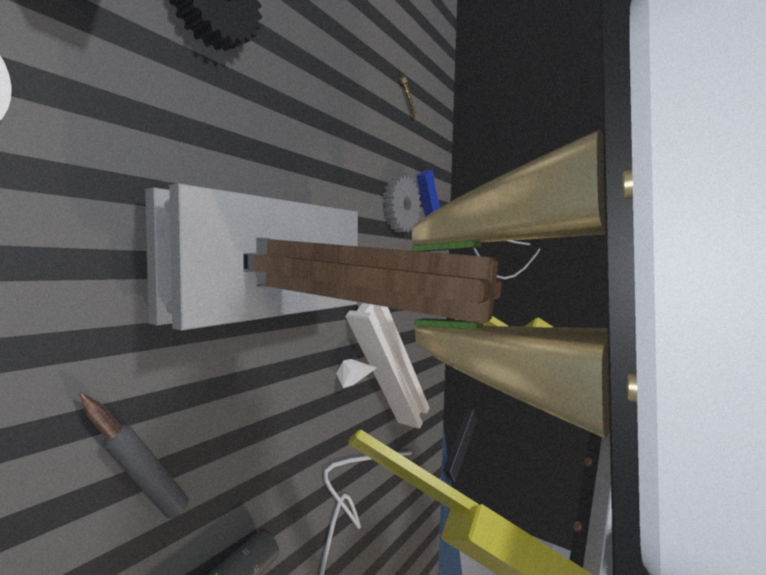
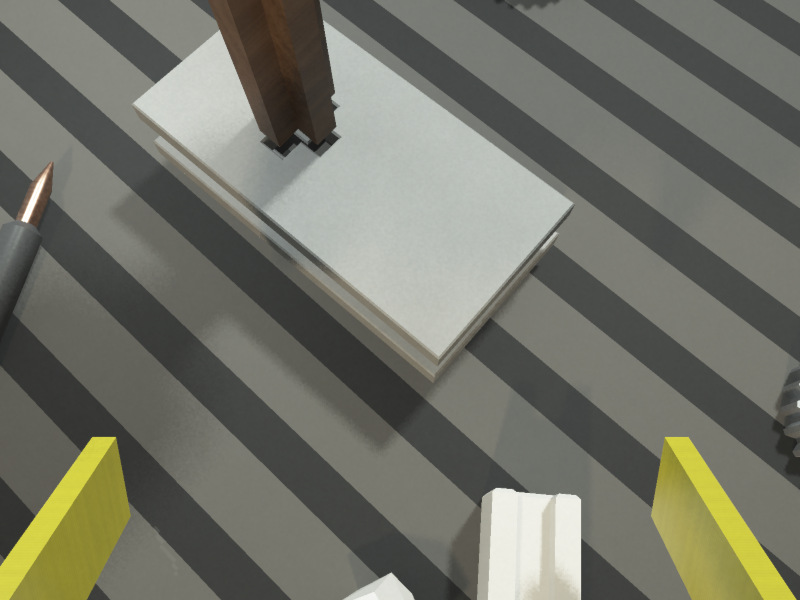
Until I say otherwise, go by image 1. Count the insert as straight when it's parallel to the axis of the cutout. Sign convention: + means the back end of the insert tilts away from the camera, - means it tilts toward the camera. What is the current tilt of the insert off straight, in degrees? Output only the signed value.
+3
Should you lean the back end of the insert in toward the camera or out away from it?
toward
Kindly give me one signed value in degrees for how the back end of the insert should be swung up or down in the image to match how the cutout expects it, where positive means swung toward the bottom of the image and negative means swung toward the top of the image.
-4°
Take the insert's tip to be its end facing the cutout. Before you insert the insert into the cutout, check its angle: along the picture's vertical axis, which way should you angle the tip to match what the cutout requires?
Down
